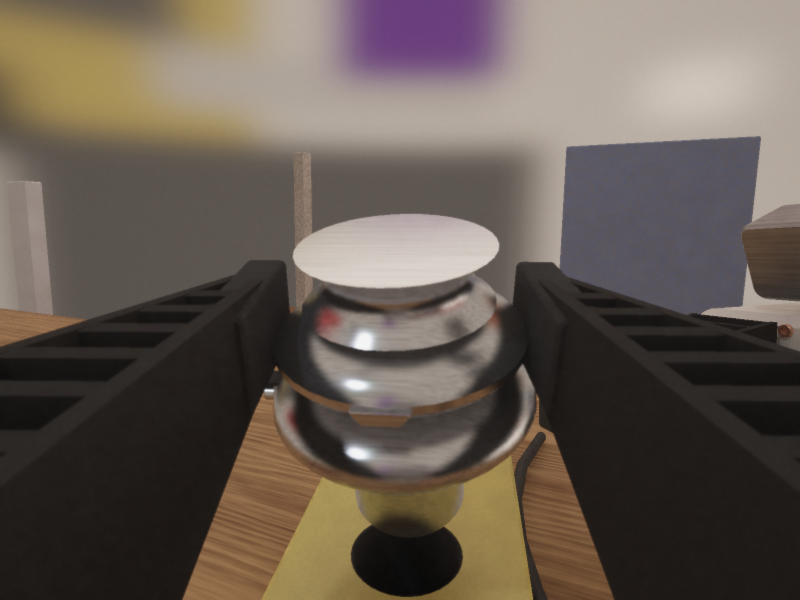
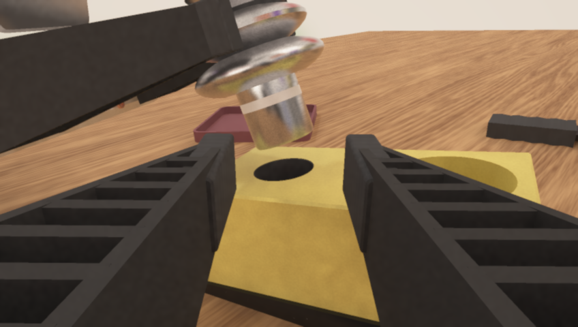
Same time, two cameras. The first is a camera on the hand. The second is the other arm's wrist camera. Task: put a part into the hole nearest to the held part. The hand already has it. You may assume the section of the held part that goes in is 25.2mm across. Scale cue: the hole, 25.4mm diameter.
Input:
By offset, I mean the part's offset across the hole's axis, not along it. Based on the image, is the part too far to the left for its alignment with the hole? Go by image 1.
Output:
No
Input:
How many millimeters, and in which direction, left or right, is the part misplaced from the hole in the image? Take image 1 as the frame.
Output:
0.7 mm, right
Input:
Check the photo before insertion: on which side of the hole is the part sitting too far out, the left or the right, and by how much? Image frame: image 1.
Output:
The right, 0.7 mm
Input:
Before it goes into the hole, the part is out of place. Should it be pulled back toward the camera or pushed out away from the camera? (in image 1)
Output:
Pulled back
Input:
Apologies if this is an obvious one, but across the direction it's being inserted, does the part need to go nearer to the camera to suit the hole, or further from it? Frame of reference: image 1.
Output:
nearer
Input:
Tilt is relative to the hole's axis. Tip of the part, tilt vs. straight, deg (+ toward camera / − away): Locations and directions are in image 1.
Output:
-13.5°
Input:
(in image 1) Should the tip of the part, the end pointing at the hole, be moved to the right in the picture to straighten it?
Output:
No
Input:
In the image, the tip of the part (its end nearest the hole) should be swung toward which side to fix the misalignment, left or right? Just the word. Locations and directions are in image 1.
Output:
left
